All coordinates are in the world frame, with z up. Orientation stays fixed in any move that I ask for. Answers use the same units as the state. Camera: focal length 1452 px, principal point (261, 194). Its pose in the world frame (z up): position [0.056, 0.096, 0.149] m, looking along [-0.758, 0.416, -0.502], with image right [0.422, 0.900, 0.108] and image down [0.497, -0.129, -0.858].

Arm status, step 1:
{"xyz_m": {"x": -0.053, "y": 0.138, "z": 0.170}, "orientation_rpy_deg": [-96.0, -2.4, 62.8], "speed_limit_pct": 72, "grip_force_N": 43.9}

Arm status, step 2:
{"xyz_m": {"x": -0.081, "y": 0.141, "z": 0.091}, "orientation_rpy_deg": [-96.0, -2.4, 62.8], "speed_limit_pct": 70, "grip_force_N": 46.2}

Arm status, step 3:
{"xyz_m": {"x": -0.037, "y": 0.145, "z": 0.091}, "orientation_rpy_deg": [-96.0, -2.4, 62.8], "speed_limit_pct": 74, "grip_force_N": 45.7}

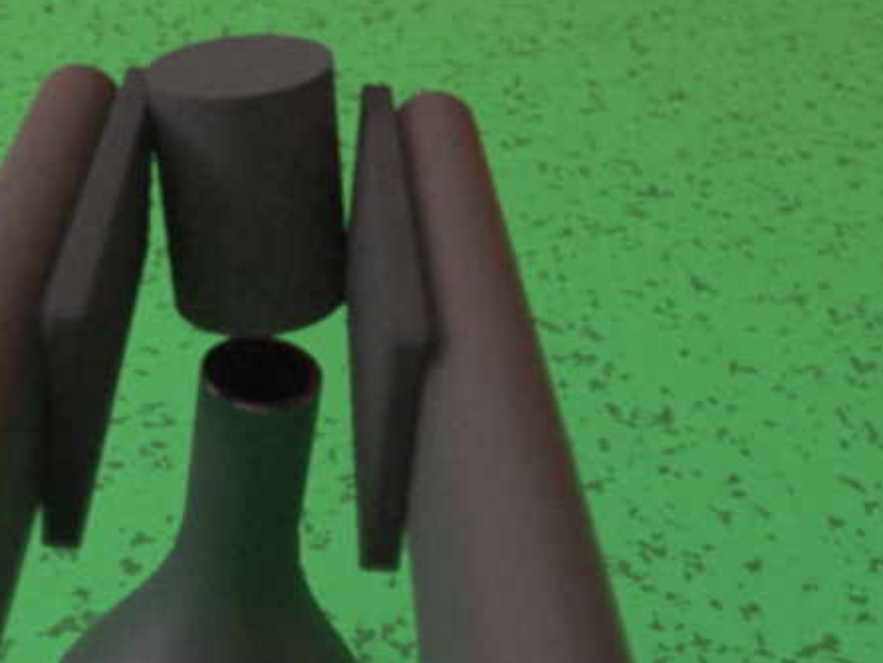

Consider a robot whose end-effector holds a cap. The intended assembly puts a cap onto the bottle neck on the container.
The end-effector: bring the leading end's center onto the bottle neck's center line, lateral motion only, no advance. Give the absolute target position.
{"x": -0.032, "y": 0.143, "z": 0.091}

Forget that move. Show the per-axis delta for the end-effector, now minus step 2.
{"x": 0.044, "y": 0.004, "z": 0.000}

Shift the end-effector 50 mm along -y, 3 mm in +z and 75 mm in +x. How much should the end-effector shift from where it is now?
{"x": 0.075, "y": -0.050, "z": 0.003}
